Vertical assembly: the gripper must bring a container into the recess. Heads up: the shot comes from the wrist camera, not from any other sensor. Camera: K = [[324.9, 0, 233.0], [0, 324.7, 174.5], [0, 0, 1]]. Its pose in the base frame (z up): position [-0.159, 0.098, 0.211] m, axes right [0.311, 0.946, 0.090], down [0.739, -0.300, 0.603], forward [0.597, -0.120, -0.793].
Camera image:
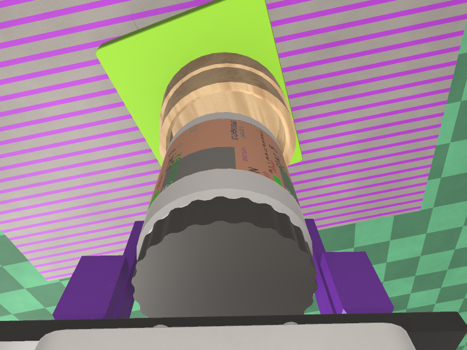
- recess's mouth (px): (228,148)
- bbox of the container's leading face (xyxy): [169, 114, 278, 209]
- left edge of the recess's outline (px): (170,155)
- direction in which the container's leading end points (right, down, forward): [-0.03, -0.52, 0.85]
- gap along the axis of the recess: 11.8 mm
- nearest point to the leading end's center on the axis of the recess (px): (230,159)
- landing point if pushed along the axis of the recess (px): (223,154)
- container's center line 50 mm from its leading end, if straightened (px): (232,233)
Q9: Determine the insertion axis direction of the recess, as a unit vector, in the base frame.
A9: [0.00, 0.00, -1.00]
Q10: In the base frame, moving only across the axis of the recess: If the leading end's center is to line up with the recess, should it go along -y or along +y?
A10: +y
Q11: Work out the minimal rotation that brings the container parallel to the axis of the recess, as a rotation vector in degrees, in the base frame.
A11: [-2, 7, 0]
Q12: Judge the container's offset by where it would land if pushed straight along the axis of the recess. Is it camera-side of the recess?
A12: No.
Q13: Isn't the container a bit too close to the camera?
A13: No
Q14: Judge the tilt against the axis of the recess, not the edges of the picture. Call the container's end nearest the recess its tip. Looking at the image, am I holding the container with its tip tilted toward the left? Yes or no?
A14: No
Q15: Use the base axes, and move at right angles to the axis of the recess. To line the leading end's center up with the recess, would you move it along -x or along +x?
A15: -x
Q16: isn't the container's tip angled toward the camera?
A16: no
